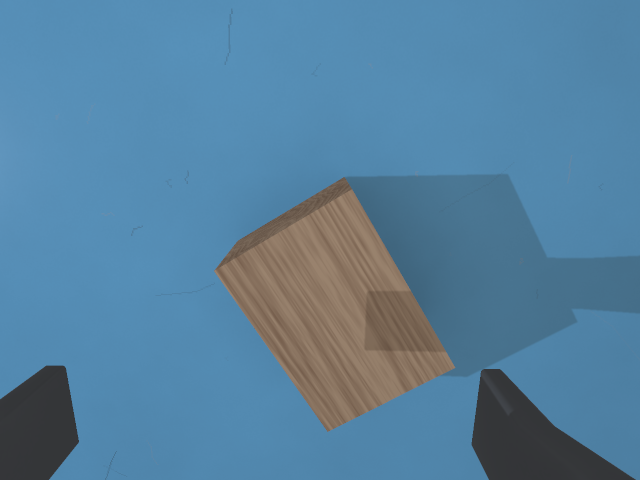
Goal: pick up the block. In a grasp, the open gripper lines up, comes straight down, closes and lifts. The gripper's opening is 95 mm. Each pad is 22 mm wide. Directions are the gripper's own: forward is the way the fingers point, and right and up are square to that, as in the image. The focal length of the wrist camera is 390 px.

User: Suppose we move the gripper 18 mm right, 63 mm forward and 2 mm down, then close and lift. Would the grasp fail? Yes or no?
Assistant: No

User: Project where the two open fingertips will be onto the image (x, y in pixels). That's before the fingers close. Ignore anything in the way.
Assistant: [216, 302] and [457, 304]
